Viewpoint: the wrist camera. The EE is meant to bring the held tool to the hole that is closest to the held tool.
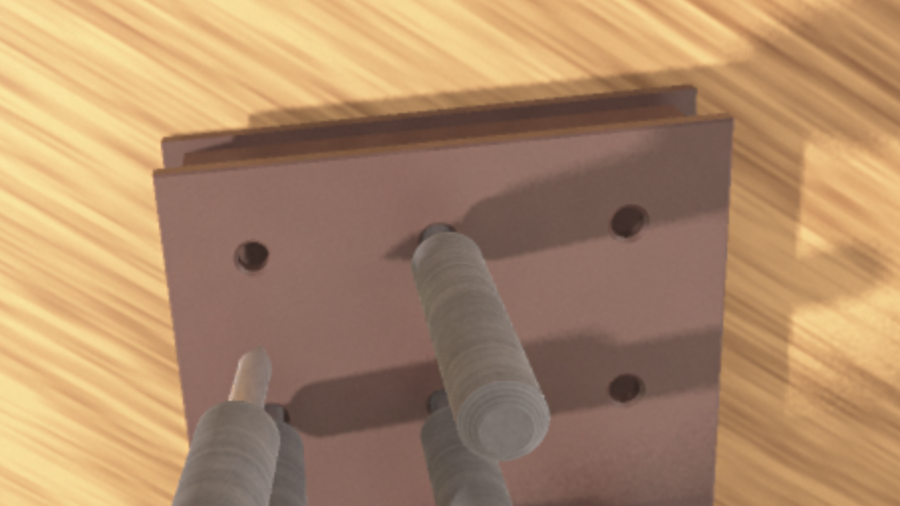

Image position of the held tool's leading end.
[260, 346]
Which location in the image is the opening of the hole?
[253, 258]
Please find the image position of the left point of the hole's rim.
[237, 258]
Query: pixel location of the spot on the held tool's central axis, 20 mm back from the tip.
[243, 414]
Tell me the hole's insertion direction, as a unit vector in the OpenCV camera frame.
[0.05, -0.41, 0.91]
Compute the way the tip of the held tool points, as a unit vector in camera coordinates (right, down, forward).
[0.15, -0.38, 0.91]
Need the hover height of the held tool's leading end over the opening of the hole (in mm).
22
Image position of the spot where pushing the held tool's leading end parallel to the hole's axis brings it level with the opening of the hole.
[260, 284]
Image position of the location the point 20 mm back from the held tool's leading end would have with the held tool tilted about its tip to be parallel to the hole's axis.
[260, 418]
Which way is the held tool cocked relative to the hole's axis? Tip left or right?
right
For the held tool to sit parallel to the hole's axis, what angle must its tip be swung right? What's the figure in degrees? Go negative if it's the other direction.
-6
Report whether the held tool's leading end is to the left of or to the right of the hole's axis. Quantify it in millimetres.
1 mm right
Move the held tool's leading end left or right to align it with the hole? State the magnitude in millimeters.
1 mm left
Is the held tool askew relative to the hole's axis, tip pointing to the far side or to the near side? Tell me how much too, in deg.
1° to the far side
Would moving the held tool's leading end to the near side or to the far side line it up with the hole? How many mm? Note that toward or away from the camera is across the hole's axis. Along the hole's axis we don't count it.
4 mm to the near side
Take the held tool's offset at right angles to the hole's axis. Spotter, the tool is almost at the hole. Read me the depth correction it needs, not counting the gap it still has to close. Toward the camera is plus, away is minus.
+4 mm
